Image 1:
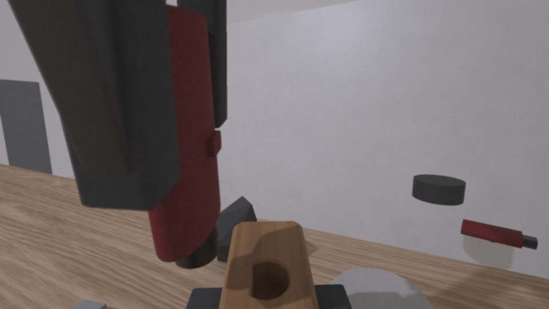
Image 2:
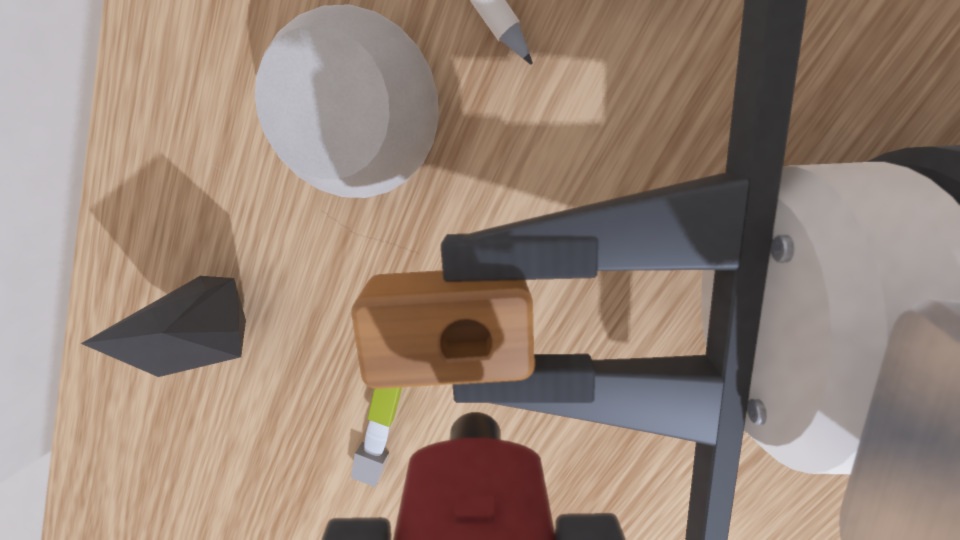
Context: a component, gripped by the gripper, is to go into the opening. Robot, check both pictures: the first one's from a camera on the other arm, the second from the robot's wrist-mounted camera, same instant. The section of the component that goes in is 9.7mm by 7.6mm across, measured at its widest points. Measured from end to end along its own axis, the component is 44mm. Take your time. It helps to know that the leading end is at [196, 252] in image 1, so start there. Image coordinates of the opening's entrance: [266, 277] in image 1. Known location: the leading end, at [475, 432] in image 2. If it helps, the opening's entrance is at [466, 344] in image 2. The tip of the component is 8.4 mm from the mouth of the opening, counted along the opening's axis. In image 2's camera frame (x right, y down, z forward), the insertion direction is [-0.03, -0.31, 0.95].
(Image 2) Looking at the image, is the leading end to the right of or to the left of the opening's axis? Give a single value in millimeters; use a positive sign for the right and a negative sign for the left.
1.7

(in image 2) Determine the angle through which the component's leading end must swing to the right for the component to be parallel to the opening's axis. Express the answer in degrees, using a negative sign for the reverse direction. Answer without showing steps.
-1

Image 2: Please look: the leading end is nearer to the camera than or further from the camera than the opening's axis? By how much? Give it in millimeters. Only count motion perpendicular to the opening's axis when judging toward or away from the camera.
14.4 mm further

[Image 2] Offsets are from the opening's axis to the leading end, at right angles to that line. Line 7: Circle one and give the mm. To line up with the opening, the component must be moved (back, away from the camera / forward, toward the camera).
Forward, toward the camera, 14.4 mm
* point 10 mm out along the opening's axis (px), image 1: [265, 241]
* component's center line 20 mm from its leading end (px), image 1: [185, 163]
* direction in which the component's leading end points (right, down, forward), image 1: [-0.01, 0.93, 0.36]
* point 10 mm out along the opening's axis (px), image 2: [465, 370]
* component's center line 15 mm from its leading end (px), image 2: [474, 492]
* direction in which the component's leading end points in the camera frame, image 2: [-0.01, -0.31, 0.95]
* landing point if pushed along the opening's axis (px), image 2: [474, 406]
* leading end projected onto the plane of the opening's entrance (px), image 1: [200, 282]
